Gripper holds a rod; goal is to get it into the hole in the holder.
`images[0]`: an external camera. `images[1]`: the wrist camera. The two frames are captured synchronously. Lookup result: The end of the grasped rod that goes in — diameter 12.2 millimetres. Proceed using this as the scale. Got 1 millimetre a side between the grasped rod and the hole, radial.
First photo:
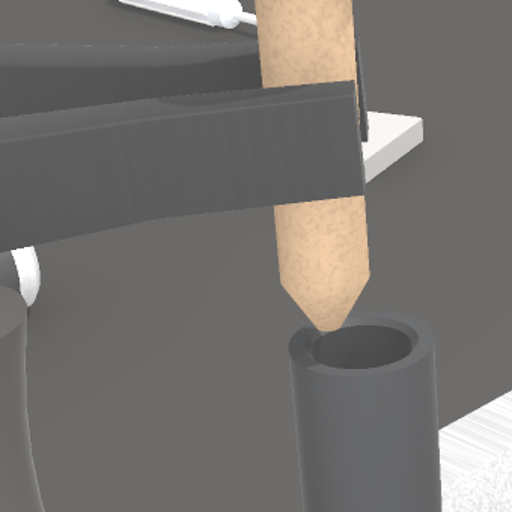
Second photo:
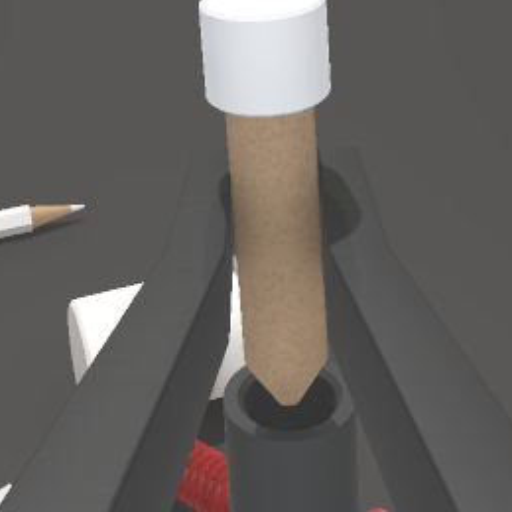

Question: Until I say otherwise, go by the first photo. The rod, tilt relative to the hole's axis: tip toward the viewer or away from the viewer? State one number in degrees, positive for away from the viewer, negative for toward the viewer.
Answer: -1

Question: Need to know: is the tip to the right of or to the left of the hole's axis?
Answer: Left

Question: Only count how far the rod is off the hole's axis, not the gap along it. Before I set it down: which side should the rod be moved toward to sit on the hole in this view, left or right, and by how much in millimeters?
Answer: Right, 4 millimeters
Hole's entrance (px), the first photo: (361, 342)
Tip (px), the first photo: (328, 326)
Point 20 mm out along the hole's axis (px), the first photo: (351, 208)
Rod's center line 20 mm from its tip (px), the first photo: (318, 190)
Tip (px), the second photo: (288, 398)
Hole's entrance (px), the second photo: (289, 394)
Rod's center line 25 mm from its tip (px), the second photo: (278, 245)
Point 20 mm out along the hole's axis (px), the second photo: (284, 276)
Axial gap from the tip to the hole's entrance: 3 mm
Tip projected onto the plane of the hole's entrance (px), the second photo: (289, 413)
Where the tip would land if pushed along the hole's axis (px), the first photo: (330, 343)

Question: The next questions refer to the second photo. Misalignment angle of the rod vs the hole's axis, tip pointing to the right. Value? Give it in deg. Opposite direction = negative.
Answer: 1
